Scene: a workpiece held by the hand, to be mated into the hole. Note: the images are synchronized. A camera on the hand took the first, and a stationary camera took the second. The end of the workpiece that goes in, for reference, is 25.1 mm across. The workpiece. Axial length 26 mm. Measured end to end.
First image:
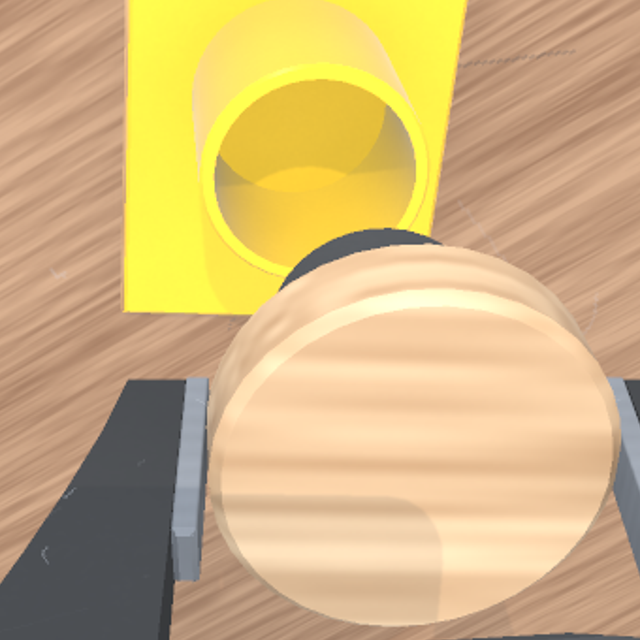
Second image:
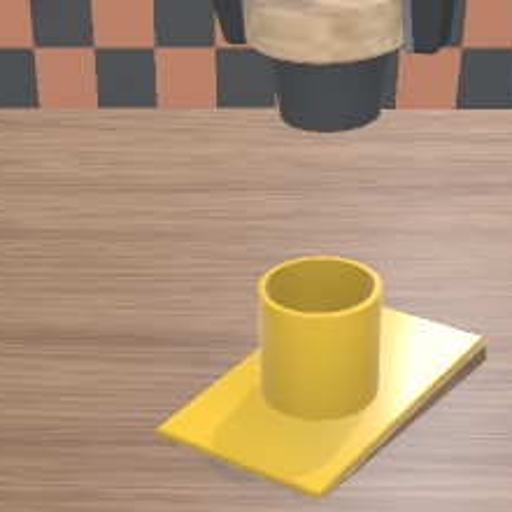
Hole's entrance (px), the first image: (315, 178)
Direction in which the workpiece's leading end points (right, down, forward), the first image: [-0.08, -0.55, 0.83]
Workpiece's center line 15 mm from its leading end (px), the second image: (330, 41)
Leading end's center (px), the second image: (330, 112)
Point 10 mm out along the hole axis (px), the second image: (320, 246)
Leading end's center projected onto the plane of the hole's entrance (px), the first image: (327, 165)
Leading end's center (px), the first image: (375, 326)
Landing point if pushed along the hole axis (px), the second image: (328, 283)
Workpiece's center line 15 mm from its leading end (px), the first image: (398, 407)
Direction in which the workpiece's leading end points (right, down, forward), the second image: [0.07, 0.76, 0.65]
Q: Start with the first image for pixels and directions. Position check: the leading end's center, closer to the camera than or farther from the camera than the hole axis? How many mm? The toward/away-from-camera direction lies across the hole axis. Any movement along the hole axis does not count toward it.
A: 1.3 mm closer
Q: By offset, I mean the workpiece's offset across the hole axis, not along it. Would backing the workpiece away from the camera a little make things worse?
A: No
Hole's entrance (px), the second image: (319, 285)
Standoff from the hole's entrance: 41.2 mm
